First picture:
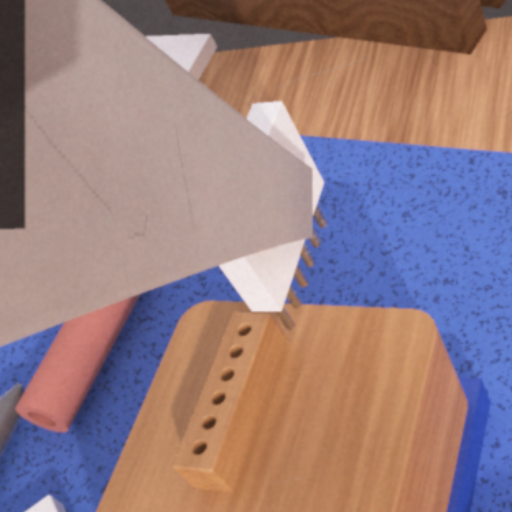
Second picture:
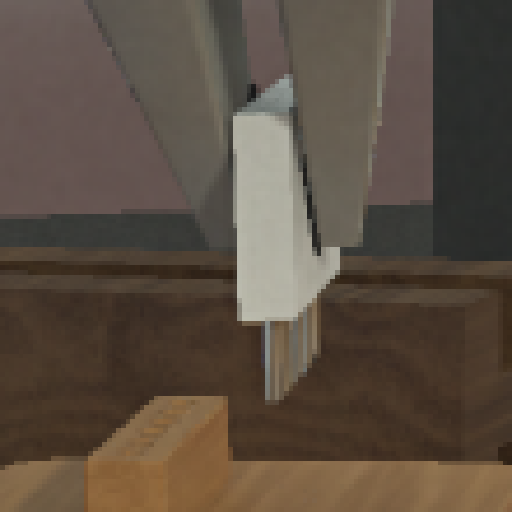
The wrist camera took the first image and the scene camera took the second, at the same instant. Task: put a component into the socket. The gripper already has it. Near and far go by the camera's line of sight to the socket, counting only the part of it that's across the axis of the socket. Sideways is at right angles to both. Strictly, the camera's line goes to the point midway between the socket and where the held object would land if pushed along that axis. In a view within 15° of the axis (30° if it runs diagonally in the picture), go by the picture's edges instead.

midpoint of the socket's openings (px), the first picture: x=222, y=385
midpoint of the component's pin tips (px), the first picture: x=307, y=273
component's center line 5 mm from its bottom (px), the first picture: x=298, y=258
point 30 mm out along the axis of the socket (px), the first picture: x=147, y=294
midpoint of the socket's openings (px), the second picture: x=158, y=427
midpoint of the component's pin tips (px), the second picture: x=293, y=377
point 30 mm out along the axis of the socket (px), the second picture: x=153, y=152
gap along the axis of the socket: 0.2 mm
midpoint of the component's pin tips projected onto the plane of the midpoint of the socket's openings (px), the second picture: x=293, y=379
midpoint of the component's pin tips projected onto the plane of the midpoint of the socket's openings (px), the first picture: x=307, y=273

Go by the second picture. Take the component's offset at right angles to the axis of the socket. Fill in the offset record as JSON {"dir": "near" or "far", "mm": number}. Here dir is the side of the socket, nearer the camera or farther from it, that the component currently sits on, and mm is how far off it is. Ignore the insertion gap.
{"dir": "far", "mm": 24.2}

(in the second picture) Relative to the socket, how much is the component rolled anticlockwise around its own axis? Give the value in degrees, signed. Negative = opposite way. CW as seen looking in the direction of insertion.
1.4

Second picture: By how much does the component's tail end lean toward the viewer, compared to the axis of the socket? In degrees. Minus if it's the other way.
-0.1

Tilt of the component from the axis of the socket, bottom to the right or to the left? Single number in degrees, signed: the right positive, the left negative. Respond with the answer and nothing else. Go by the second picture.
1.2

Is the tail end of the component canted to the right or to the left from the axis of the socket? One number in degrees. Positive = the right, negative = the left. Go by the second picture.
-1.2
